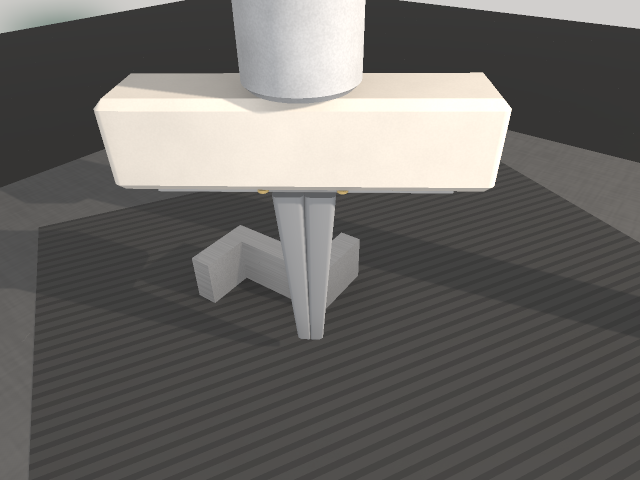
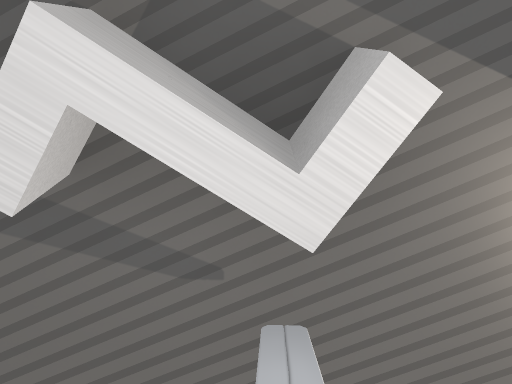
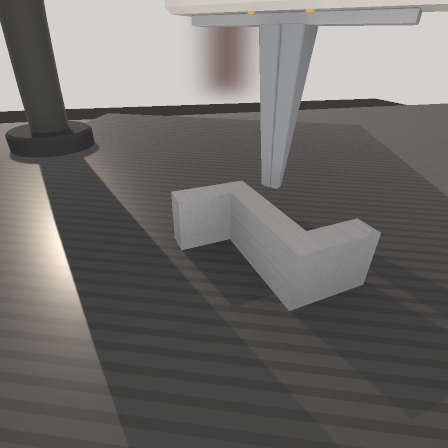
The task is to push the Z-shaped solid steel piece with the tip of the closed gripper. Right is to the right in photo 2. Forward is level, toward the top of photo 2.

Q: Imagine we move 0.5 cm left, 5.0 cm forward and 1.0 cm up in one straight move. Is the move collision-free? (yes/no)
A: no

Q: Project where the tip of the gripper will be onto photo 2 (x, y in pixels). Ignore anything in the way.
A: (272, 195)

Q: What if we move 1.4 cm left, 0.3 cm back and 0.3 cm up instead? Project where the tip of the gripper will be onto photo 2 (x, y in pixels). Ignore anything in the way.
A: (237, 343)
